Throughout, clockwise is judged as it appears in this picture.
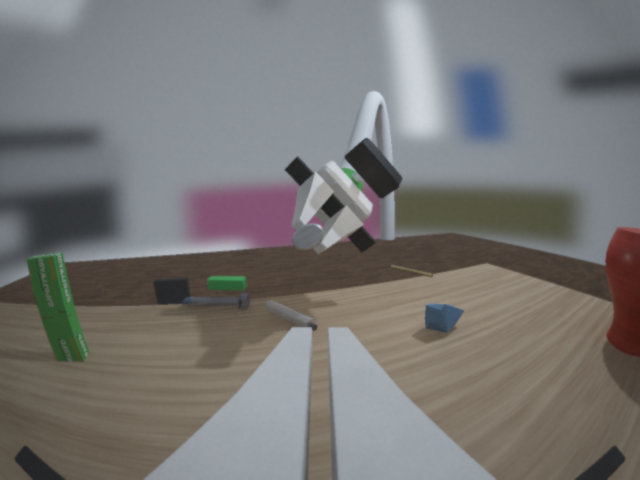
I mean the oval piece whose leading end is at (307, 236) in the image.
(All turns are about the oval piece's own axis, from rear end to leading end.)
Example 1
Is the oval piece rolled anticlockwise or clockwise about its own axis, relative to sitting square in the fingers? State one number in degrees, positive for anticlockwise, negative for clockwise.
-15
